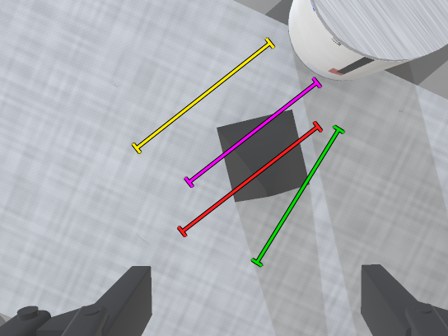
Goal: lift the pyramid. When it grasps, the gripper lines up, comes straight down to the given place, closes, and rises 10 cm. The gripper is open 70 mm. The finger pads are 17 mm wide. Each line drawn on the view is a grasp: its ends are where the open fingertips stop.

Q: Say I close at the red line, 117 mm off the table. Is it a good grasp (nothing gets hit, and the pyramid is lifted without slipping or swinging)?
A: Yes.
